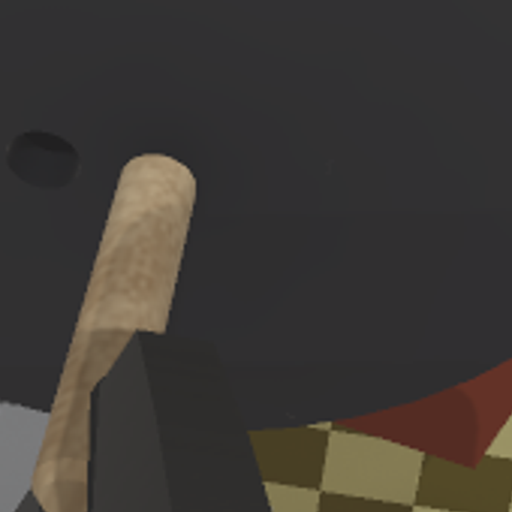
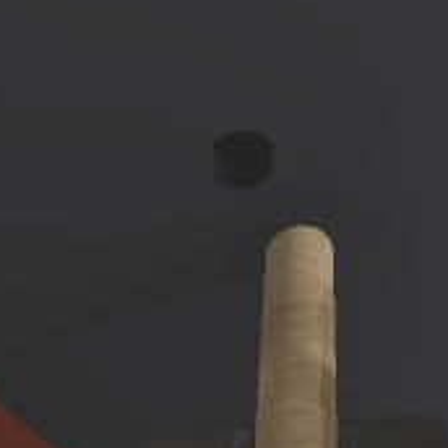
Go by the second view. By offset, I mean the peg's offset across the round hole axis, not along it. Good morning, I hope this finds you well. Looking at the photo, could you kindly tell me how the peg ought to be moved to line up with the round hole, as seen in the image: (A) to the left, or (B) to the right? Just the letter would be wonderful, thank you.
A

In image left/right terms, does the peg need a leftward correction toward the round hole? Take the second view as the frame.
Yes

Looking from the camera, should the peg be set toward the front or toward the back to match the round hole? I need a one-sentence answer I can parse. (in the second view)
It should be set toward the front.

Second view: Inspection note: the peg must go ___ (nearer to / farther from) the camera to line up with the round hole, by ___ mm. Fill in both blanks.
Nearer to, 10 mm

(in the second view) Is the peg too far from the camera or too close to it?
Too far from the camera, by 10 mm.
